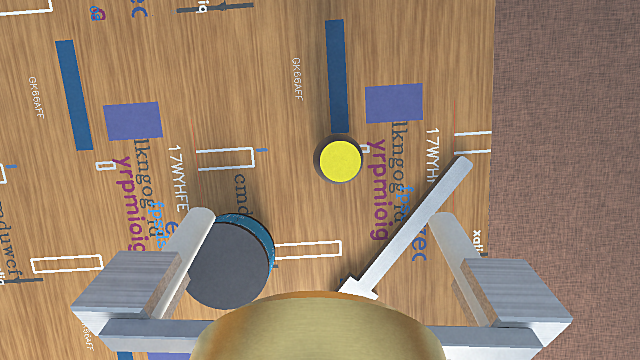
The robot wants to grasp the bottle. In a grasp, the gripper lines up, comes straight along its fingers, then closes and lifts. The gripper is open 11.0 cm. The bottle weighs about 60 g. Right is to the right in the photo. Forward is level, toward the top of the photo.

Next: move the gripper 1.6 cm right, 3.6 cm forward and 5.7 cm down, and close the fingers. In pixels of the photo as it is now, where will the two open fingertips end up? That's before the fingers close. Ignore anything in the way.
(268, 144) and (419, 147)

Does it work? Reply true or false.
true
